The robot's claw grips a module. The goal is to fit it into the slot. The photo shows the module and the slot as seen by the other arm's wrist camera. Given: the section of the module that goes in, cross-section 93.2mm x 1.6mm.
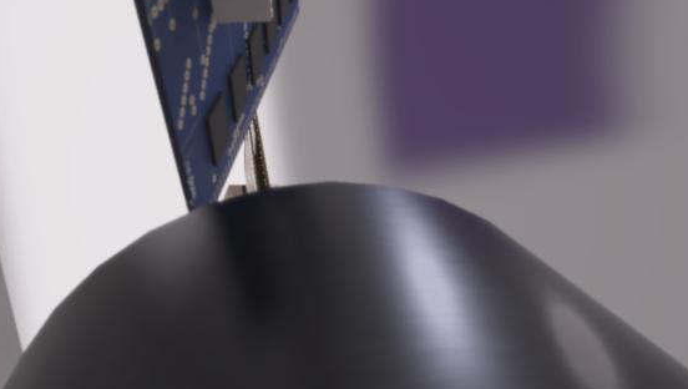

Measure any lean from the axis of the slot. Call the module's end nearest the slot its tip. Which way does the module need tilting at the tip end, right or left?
Left
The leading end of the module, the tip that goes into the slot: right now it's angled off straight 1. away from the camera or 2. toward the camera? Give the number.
1
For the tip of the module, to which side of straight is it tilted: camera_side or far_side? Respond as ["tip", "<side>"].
["tip", "far_side"]
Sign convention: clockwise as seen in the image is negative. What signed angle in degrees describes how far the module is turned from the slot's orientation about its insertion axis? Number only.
-19
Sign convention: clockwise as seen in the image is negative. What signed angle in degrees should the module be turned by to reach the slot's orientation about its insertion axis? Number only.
19
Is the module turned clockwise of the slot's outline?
Yes.
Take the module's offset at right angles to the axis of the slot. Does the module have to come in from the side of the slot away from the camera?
No
